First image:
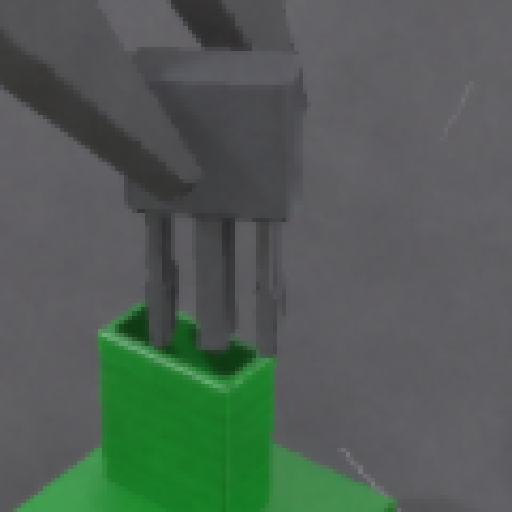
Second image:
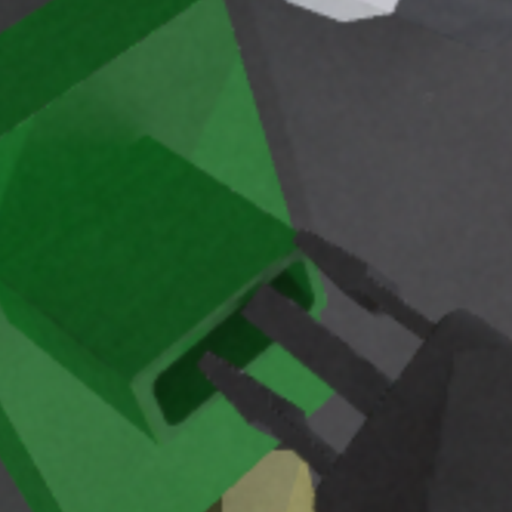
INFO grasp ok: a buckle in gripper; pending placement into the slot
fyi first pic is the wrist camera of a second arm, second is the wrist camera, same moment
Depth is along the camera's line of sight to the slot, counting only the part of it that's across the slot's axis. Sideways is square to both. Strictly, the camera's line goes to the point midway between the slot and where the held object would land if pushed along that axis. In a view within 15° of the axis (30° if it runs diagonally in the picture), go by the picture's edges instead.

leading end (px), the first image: (217, 340)
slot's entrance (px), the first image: (185, 341)
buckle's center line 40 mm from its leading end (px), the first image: (210, 74)
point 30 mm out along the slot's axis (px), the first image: (184, 156)
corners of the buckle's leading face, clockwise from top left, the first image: (163, 323), (283, 334), (273, 358), (151, 347)
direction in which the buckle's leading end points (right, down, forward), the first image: [0.08, 0.83, 0.55]
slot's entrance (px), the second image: (237, 342)
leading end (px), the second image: (268, 308)
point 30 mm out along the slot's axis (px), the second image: (447, 495)
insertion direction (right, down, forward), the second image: [-0.74, -0.40, 0.54]
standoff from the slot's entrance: 0.8 mm
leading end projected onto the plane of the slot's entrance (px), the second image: (263, 304)
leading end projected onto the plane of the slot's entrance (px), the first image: (217, 345)
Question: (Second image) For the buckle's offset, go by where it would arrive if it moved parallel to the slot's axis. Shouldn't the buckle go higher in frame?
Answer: No
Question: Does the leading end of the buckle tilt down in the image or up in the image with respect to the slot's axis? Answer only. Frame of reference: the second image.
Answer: up
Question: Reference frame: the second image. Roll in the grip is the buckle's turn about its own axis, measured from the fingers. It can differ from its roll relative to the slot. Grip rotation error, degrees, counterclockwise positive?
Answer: +31°
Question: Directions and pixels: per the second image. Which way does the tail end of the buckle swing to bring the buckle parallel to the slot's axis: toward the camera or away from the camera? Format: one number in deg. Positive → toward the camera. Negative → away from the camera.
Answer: -5
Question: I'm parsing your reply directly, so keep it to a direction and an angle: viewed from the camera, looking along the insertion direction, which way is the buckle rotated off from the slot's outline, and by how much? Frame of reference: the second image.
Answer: counterclockwise 24°
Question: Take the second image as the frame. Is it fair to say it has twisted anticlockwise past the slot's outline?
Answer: Yes
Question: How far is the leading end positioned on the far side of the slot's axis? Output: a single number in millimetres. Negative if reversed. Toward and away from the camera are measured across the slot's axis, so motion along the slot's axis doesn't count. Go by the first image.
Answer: -1.1
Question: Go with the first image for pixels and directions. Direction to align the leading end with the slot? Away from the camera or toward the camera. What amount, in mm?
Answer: away, 1.1 mm
